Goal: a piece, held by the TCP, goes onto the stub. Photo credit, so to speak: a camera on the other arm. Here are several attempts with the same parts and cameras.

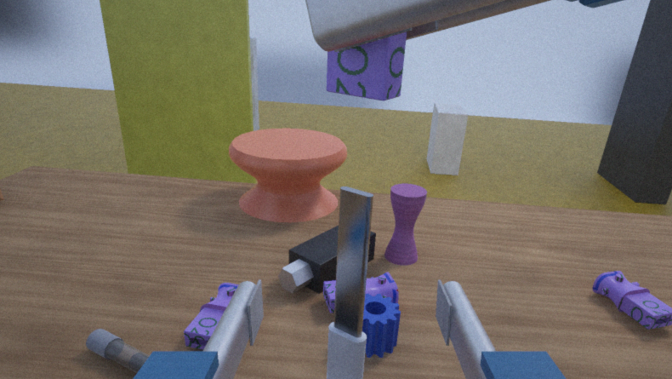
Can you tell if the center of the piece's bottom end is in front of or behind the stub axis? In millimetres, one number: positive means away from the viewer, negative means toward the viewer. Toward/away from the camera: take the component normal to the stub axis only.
0
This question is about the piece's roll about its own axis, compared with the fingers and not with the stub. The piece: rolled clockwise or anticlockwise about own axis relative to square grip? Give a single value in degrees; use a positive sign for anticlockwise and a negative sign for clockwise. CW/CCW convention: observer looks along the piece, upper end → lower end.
0
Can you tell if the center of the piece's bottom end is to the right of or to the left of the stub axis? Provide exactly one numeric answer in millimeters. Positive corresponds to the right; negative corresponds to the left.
0
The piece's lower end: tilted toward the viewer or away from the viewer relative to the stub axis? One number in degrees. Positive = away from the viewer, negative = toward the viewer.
0

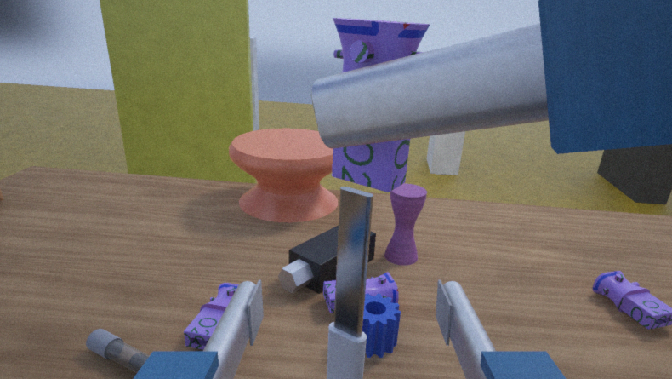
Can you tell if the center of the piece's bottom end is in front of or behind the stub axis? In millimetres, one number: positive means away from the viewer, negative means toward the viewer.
-9
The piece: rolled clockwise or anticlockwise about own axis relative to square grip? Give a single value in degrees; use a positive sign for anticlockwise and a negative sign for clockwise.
0
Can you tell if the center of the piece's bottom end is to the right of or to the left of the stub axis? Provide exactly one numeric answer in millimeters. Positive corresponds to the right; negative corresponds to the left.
3
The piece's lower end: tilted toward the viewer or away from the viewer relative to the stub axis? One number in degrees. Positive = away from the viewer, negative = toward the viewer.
0

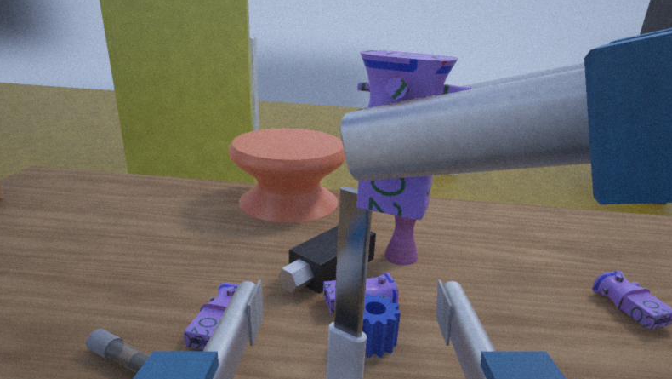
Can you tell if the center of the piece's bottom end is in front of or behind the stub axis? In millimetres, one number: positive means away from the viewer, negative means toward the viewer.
-10
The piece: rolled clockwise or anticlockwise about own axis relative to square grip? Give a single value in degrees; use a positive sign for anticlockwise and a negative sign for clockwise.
13
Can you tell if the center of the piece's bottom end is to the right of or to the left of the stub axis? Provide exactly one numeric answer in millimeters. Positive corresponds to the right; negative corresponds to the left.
11
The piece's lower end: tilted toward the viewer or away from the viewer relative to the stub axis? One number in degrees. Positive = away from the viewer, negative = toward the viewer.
0

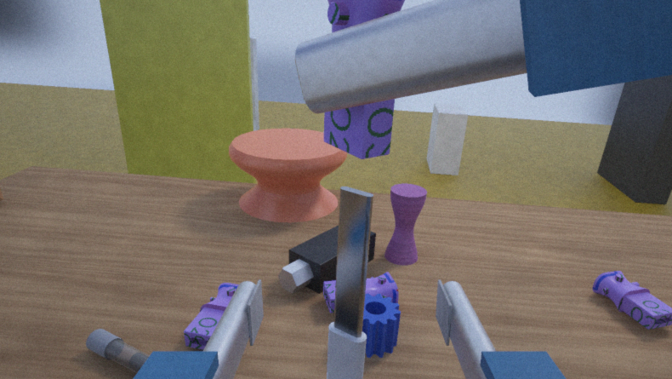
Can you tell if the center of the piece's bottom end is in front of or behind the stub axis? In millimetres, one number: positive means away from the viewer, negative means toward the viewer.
-5
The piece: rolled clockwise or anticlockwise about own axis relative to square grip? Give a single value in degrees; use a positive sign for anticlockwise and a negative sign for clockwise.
-22
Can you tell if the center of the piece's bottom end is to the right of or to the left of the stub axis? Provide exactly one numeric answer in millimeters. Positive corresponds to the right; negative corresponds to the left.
-1
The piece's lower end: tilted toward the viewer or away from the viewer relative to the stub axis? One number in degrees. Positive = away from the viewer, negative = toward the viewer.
0

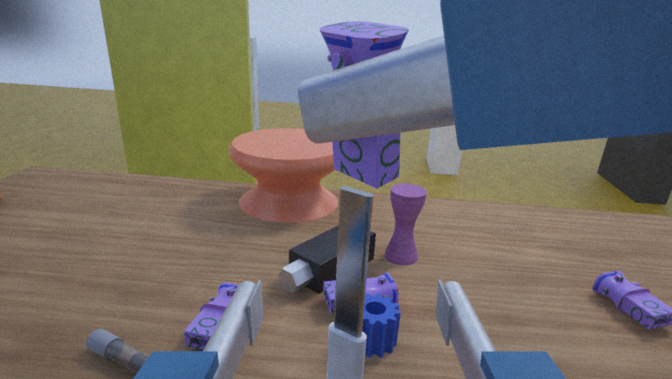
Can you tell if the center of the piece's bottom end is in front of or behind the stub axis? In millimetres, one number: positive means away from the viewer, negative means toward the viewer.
1
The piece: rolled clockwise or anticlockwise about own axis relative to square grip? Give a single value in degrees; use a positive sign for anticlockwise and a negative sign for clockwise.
0
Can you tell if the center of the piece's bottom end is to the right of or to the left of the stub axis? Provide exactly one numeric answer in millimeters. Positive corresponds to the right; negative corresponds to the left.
2
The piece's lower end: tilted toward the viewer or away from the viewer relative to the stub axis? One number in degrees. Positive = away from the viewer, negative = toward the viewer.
8

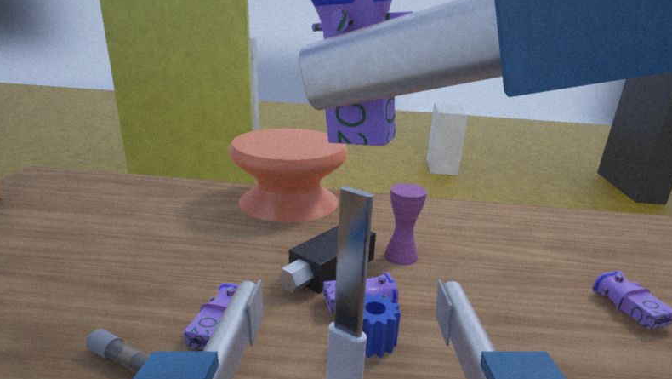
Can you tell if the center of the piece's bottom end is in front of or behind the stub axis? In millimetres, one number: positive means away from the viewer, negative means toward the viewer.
6
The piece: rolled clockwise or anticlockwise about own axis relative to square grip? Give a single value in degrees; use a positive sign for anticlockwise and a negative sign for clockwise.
9
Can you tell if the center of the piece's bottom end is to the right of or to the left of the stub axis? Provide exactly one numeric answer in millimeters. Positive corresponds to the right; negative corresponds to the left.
1
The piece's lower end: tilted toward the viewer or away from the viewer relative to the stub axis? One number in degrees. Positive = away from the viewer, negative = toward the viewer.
2
